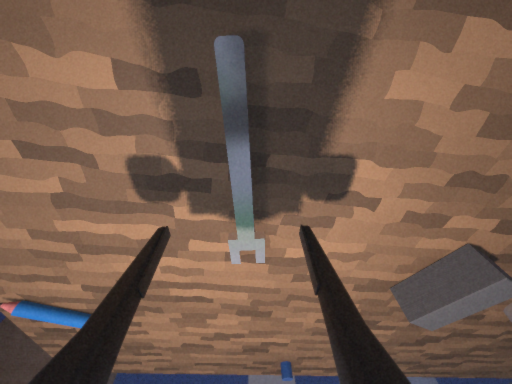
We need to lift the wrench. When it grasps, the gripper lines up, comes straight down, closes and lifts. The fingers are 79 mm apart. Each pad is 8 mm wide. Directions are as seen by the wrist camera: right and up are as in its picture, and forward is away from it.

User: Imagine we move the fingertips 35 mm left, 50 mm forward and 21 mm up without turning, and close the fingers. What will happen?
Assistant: A finger hits the wrench on the way in.

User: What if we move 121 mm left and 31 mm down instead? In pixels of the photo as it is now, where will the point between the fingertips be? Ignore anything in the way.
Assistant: [35, 281]

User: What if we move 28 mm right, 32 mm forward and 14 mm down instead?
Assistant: [276, 240]

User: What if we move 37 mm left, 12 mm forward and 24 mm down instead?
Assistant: [181, 262]

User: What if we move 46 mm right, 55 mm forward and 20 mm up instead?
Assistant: [294, 195]
